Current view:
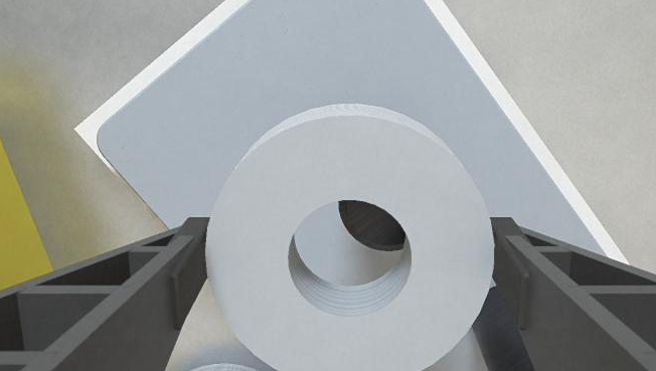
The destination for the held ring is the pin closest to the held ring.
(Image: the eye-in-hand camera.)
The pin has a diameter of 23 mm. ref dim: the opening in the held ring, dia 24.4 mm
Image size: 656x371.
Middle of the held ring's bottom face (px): [349, 234]
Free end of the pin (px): [389, 205]
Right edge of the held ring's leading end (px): [479, 221]
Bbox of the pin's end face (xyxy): [347, 163, 432, 245]
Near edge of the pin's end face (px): [386, 163]
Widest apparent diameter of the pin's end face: 85 px
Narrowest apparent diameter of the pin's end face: 82 px
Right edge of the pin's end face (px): [432, 201]
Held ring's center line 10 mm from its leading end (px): [349, 248]
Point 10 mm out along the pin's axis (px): [392, 217]
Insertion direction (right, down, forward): [0.00, -0.30, 0.96]
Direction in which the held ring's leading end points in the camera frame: [0.00, -0.30, 0.96]
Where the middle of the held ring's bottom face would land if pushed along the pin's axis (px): [349, 228]

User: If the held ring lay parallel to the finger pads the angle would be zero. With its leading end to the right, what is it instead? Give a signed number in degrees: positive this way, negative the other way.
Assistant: 0

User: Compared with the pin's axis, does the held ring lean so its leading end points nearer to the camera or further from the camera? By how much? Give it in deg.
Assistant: 0°

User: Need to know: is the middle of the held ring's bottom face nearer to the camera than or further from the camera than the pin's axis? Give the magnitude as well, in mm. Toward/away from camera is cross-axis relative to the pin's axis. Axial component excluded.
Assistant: 4.6 mm further

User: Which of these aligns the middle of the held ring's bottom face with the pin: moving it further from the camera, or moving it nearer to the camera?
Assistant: Nearer
